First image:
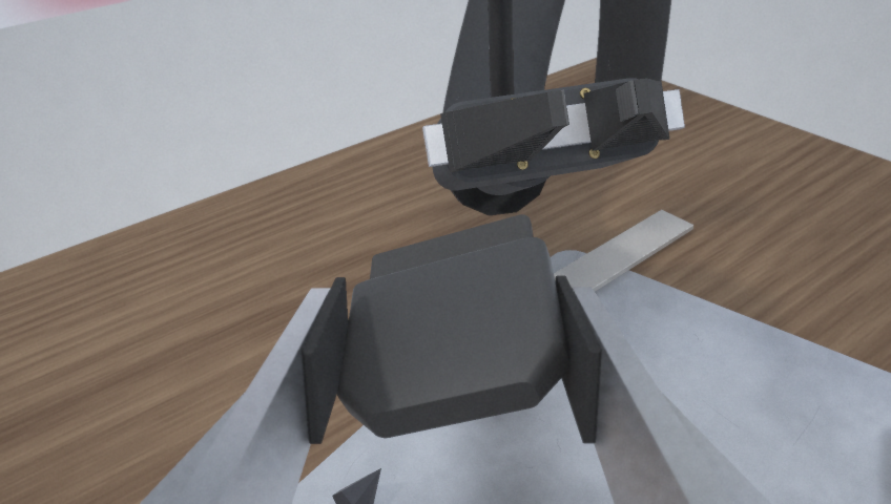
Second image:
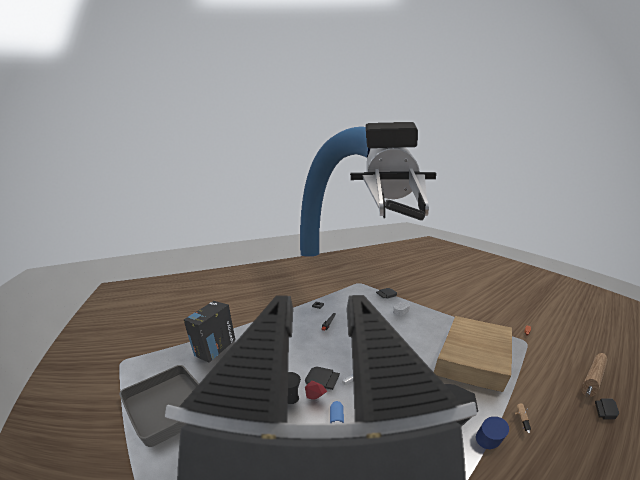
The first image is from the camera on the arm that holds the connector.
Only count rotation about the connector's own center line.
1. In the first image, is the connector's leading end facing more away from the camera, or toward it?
Away
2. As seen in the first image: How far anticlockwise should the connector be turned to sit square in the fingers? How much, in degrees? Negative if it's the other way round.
-19
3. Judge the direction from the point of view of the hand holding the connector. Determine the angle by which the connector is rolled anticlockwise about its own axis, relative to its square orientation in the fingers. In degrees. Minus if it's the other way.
19
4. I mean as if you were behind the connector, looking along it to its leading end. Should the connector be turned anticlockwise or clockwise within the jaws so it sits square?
Clockwise
